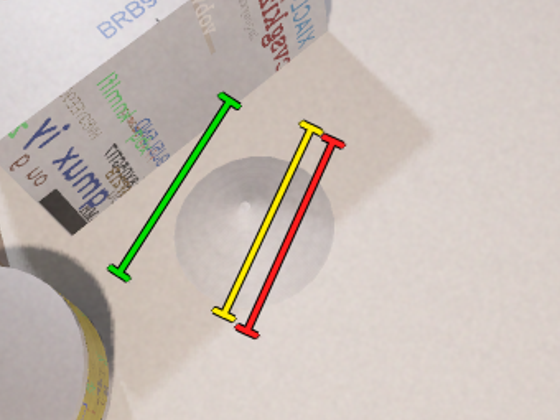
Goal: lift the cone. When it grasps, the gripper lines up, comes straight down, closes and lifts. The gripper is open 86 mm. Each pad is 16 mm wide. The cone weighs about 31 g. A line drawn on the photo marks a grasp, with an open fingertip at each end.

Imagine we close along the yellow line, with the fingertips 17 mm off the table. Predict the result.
It slips out of the fingers as they lift.
